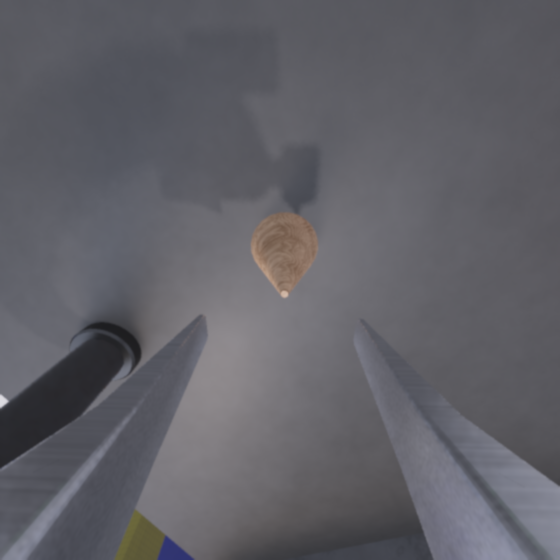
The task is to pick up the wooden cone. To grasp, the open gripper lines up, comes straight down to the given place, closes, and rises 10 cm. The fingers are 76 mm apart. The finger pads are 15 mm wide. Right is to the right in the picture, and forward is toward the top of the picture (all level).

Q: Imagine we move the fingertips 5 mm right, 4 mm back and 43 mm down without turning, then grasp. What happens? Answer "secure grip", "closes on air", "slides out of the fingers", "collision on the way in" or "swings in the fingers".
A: closes on air

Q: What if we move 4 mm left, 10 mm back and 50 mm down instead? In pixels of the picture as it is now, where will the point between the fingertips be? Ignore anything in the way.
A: (276, 301)

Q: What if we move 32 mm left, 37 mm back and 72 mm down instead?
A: (244, 317)

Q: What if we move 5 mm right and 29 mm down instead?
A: (289, 301)

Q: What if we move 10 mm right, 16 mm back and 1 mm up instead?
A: (298, 354)
